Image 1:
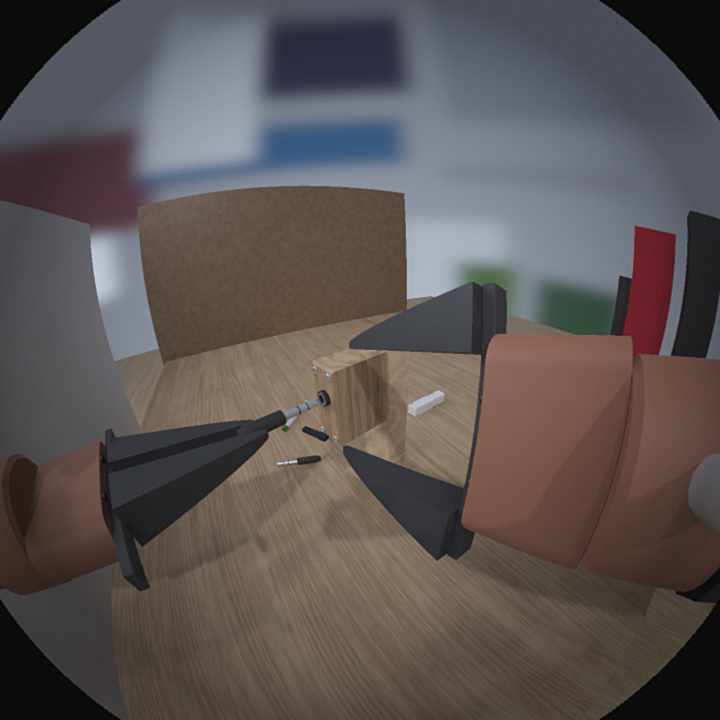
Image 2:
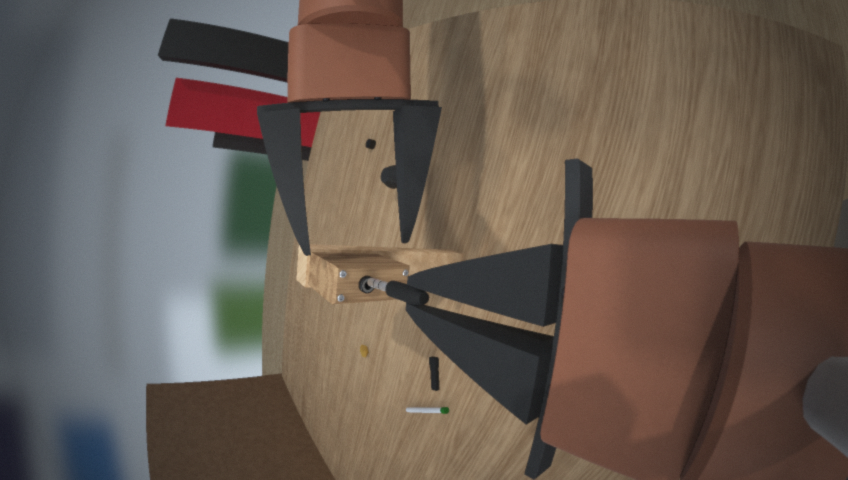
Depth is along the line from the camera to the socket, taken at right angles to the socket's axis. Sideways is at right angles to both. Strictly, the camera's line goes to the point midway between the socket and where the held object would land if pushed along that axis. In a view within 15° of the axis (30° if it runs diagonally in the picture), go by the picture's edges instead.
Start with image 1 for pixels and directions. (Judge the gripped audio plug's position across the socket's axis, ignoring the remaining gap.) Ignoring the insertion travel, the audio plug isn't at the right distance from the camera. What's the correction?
Move it farther from the camera.
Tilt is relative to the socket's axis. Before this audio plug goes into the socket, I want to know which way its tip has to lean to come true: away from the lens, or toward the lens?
Toward the lens
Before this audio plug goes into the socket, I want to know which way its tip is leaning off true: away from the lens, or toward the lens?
Away from the lens
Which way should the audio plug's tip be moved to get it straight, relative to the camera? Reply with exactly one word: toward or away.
toward
